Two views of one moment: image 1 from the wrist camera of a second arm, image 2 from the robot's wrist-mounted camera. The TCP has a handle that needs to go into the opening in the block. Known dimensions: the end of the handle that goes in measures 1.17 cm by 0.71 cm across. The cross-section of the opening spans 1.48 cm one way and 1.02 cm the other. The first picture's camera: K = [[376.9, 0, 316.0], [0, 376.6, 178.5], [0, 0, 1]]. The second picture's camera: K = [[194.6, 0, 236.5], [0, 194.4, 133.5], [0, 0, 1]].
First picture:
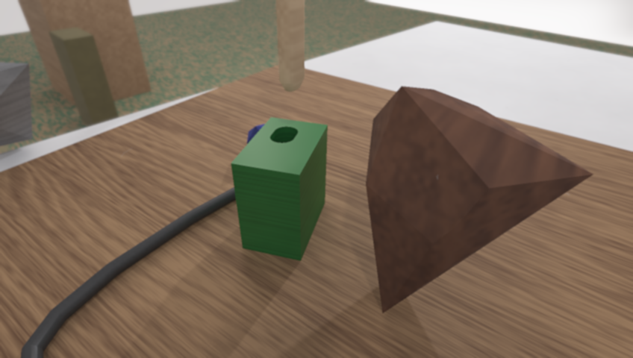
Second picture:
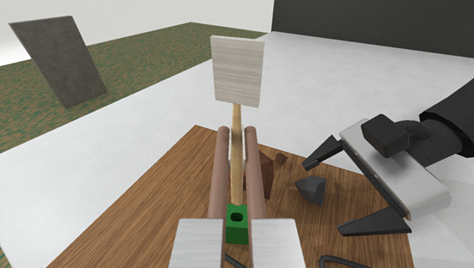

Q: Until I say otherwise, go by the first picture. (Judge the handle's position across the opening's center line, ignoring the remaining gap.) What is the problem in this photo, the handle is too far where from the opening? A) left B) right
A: B
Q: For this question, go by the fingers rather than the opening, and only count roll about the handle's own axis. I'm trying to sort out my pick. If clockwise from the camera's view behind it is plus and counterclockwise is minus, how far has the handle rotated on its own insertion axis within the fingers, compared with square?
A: 19.8°
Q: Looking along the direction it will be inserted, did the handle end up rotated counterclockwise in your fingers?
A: No
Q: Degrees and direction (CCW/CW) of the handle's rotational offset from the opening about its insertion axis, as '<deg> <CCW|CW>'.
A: 15.3 CW
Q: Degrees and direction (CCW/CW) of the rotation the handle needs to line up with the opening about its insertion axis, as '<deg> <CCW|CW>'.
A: 15.3 CCW
